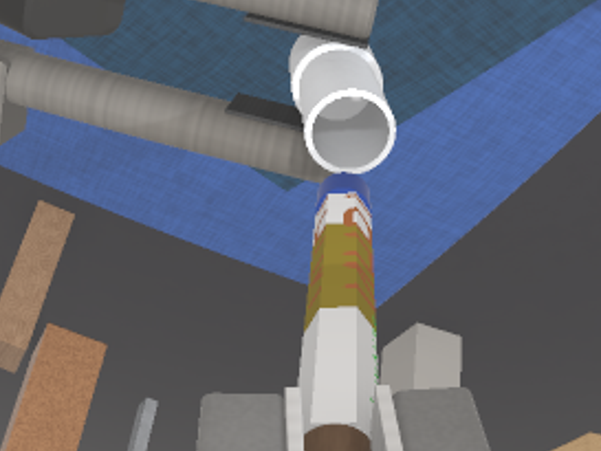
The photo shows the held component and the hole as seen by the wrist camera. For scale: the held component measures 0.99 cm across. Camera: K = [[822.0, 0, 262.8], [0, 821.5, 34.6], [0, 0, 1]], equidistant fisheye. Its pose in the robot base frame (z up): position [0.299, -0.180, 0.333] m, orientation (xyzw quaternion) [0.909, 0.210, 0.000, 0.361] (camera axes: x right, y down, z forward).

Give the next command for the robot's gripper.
Tilt the held component's rear end 5 deg right and 3 deg away from the camera, pivoting on its leading end. Move the held component 4 mm right and 11 mm toward the camera. Then guide it straight in.

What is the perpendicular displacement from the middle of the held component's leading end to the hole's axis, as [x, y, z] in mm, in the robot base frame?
[-4.0, 9.9, -5.6]

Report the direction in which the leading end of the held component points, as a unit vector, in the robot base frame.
[0.15, -0.45, -0.88]

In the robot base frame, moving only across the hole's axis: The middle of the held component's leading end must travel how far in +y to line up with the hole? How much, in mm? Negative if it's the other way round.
+10

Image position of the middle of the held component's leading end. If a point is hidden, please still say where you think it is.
[343, 194]

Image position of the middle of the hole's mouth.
[350, 132]

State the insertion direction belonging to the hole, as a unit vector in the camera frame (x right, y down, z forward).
[0.00, -0.24, 0.97]

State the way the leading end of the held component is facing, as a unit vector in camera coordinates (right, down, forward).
[0.10, -0.22, 0.97]

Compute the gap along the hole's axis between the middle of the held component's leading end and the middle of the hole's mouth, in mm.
1 mm

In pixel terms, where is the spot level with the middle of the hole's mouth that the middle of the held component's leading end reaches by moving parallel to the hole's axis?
[343, 192]

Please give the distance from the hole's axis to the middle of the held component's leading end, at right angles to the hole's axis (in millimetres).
12 mm
